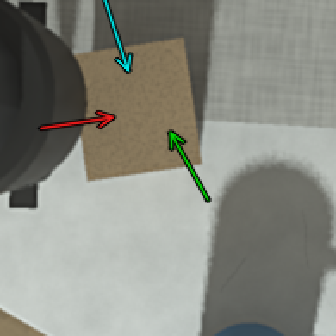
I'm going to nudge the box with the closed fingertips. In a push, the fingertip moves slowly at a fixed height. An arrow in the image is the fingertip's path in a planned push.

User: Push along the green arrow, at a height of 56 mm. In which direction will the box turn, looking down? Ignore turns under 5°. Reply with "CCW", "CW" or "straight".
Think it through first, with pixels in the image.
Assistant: The push goes from [208, 200] to [170, 133].
In the image, it goes mostly up.
The center of mass is at [141, 111].
The push's line passes right of the center of mass.
Pushing up, right of the center of mass, turns it counterclockwise.
Answer: CCW
